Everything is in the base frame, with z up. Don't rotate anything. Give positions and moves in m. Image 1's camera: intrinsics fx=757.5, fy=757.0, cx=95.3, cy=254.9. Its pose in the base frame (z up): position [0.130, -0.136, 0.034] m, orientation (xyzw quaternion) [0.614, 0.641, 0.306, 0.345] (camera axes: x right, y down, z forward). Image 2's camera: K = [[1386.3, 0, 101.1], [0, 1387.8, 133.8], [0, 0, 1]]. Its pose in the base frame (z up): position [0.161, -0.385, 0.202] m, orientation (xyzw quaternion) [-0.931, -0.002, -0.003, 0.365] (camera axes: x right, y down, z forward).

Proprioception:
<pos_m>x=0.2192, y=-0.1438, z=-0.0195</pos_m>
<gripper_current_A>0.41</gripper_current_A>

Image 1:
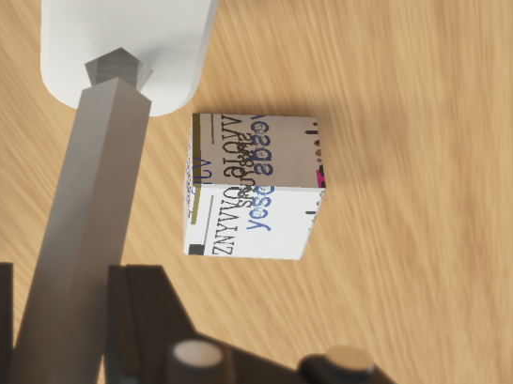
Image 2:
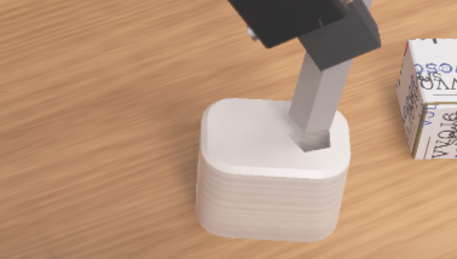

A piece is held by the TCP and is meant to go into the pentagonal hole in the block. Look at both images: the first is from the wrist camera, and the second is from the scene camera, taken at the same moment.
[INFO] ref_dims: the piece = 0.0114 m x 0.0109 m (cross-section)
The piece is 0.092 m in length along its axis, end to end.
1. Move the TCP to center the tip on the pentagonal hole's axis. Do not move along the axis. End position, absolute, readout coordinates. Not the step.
x=0.2201, y=-0.1440, z=-0.0195
